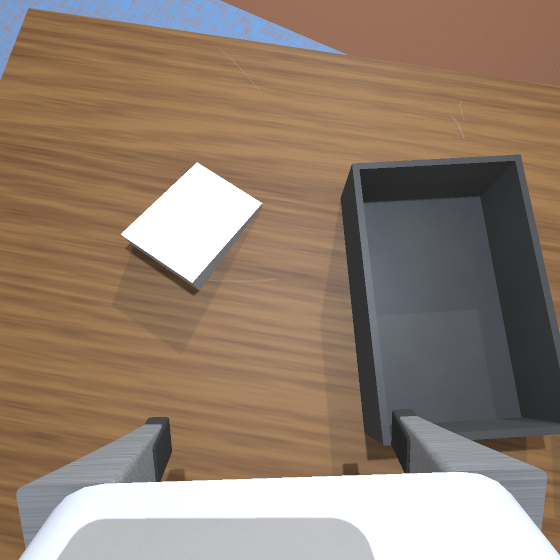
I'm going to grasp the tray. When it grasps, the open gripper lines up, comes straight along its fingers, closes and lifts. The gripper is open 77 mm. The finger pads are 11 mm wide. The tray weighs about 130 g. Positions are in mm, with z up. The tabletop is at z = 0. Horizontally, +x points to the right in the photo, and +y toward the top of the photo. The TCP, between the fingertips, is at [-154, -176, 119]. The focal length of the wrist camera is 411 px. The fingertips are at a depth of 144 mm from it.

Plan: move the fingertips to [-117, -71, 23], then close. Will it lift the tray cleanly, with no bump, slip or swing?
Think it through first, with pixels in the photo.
Open fingertips: [279, 240] and [400, 236]
Their height above the table: 23 mm
Way in: clear.
The fingers overlap it by 31 mm from their tips.
Width at the pads: 5 mm
Once gripped, the pads press on it head-on.
Weight: about 130 g
Center of mass: [437, 298]
The pads can hold that.
Answer: Yes.

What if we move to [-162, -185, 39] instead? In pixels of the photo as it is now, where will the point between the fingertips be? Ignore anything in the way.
[267, 431]

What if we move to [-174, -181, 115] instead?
[227, 444]
